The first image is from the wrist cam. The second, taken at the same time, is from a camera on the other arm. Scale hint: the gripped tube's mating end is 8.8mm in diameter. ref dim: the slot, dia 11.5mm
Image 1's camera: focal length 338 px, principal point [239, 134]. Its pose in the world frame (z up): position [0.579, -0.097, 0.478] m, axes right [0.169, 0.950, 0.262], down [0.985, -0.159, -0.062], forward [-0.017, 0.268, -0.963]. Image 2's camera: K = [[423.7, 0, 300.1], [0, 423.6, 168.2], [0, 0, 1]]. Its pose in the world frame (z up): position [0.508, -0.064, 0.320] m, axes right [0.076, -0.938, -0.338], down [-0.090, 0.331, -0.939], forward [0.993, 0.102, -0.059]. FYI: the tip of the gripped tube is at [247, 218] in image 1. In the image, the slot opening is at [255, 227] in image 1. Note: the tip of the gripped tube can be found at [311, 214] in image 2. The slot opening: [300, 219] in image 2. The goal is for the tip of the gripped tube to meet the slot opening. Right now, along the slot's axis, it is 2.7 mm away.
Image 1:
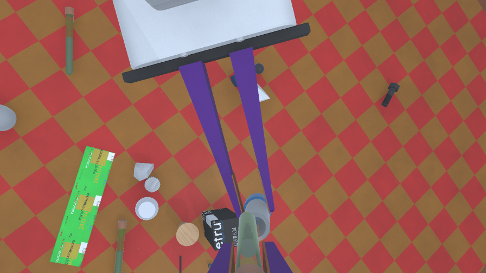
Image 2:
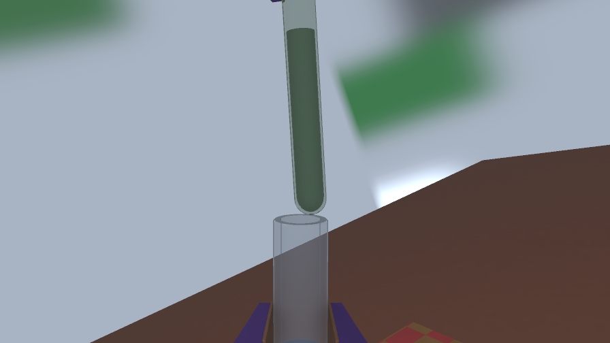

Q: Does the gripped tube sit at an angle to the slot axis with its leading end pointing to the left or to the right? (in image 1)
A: Left
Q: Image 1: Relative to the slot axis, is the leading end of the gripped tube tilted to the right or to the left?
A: Left
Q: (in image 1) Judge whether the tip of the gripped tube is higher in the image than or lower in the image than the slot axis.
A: Higher
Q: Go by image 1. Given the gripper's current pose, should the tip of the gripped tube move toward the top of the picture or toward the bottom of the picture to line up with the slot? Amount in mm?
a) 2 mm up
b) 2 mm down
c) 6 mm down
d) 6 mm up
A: c
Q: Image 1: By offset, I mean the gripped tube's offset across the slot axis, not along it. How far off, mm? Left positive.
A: 4 mm
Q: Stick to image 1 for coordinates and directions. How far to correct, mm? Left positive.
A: -4 mm
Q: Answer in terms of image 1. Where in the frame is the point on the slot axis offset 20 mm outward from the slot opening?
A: [254, 238]
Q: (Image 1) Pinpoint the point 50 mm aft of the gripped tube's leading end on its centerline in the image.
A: [248, 249]
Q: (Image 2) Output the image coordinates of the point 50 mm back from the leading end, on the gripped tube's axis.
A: [300, 27]
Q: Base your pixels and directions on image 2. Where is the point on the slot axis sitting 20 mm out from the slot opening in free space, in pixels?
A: [300, 149]
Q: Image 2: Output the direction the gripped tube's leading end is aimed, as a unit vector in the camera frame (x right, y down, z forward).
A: [0.06, 1.00, 0.07]
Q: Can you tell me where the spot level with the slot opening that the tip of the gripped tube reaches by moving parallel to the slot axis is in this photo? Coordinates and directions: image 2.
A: [311, 224]
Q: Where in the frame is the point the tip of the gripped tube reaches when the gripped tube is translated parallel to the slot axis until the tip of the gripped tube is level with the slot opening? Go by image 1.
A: [247, 216]
